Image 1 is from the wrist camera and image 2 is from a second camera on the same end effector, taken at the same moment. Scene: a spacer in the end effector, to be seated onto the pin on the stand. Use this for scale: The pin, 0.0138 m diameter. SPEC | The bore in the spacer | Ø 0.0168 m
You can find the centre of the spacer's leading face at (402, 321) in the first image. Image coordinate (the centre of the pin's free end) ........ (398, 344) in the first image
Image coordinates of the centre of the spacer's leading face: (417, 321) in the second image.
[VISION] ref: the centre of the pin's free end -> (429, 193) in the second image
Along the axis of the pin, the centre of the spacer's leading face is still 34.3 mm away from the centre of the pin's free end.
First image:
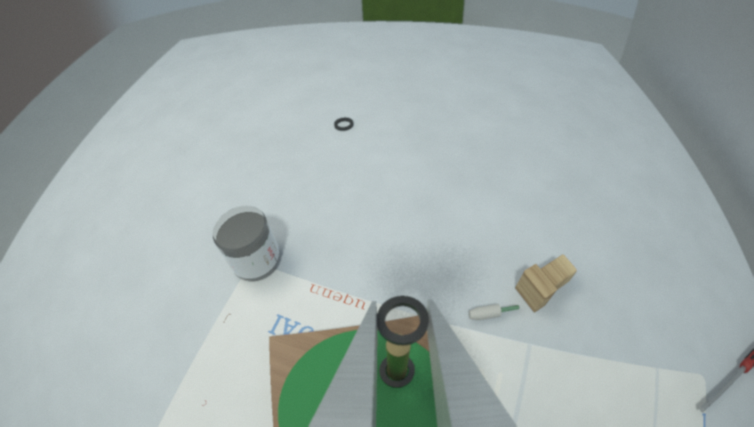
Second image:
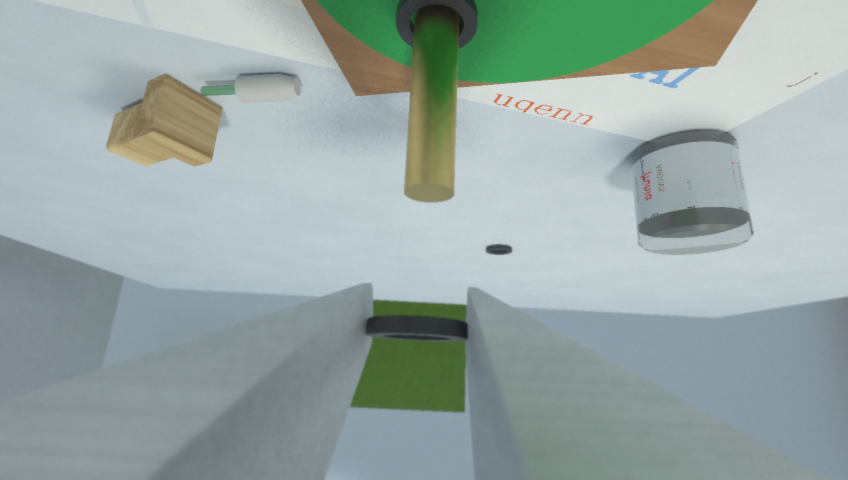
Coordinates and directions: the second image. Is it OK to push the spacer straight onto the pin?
Not yet. Move the spacer 1.5 mm to the right. Then guide it straight on.
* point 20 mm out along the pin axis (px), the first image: (399, 332)
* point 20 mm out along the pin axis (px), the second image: (425, 265)
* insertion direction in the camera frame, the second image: [0.05, -0.96, 0.29]
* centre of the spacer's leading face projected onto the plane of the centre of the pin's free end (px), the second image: (423, 193)
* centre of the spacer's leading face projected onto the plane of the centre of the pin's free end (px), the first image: (400, 344)
